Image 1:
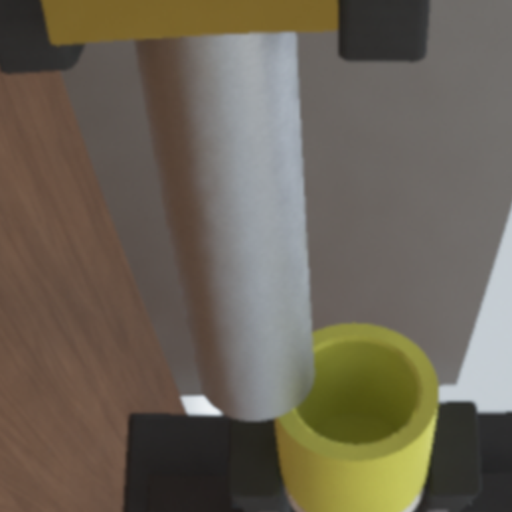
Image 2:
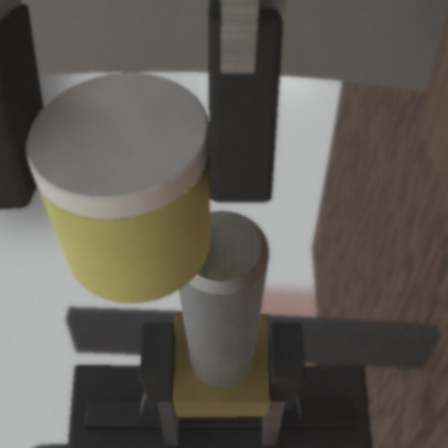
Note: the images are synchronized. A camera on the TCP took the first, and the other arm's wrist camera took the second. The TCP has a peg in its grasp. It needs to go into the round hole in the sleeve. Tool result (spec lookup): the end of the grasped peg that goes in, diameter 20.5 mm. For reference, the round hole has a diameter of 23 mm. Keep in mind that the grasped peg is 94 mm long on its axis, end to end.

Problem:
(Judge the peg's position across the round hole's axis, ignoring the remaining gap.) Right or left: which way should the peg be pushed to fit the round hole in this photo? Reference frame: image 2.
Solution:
It should be pushed to the left.
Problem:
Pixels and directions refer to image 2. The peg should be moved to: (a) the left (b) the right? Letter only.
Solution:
a
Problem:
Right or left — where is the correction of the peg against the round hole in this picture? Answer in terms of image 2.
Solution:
Left
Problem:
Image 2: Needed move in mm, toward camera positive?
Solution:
-2 mm
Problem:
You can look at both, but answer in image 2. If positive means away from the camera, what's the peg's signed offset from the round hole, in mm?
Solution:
-2 mm
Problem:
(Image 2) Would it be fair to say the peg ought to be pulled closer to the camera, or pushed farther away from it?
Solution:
pushed
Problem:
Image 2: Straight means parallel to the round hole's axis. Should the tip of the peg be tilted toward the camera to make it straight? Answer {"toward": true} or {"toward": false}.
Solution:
{"toward": false}
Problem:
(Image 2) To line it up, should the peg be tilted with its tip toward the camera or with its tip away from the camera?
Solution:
Tilt it 5° with its tip away from the camera.
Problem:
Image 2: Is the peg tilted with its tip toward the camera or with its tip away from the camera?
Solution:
It's tilted 5° with its tip toward the camera.
